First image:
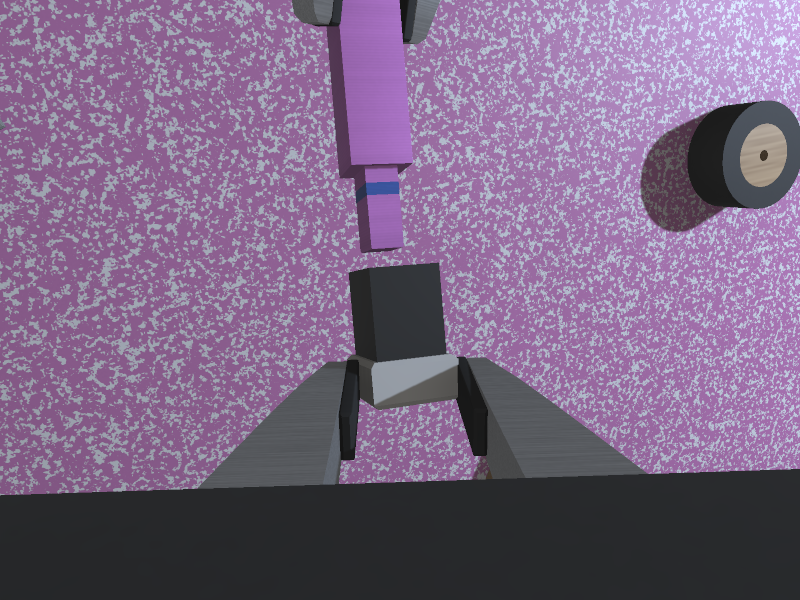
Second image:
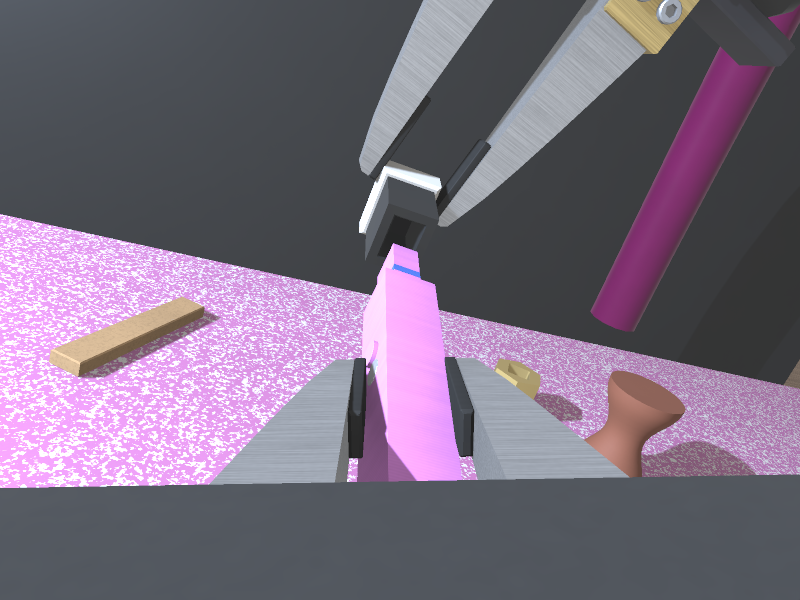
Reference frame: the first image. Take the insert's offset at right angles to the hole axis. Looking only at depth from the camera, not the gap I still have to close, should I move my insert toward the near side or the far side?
Toward the near side.
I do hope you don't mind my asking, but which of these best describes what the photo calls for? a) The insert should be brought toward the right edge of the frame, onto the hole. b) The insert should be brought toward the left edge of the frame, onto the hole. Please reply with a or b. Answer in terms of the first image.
a
